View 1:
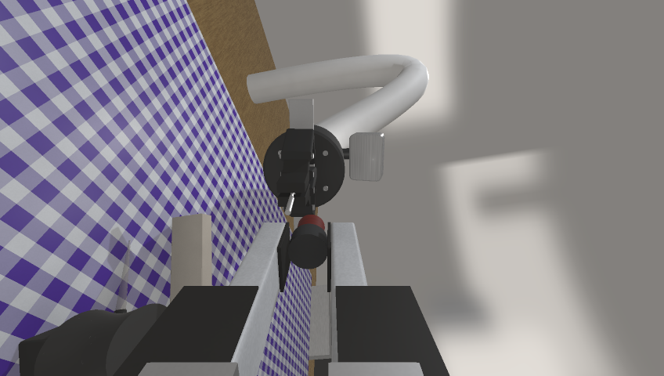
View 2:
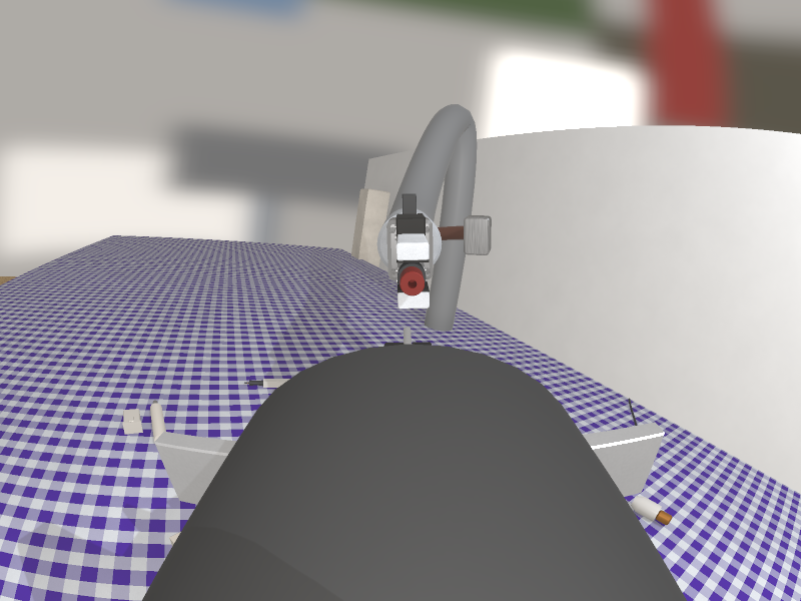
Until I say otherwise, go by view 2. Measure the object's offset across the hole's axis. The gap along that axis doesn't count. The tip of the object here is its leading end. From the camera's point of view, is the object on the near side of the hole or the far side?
The far side.
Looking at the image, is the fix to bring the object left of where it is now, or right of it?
The fix is to bring it right.
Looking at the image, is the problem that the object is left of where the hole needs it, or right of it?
It's left of it.
